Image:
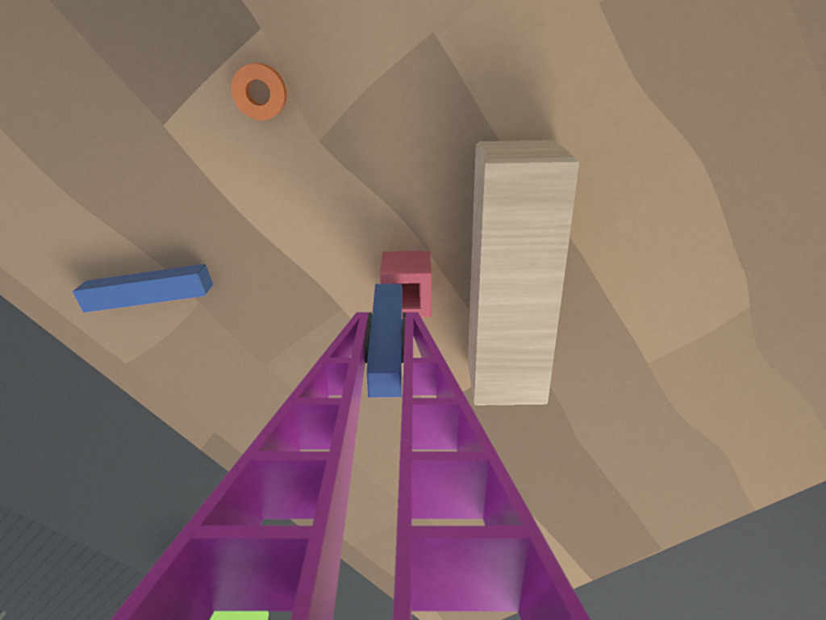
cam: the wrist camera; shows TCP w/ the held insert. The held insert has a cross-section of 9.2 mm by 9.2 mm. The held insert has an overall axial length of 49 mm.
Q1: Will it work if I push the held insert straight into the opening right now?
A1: Not yet. Swing the held insert's back end 2.7° toward the viewer, pivoting on its tip. Move the held insert 0.61 cm to the right and 0.07 cm away from the viewer. Then guide it straight in.
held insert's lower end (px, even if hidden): (388, 294)
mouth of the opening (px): (406, 296)
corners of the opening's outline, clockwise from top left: (392, 283), (419, 283), (419, 307), (393, 308)
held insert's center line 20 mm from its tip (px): (387, 326)
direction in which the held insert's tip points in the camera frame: [-0.02, -0.53, 0.85]
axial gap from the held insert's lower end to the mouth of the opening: 0.14 cm
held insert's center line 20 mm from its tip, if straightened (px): (386, 323)
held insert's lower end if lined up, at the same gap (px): (406, 297)
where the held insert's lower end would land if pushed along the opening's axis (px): (389, 293)
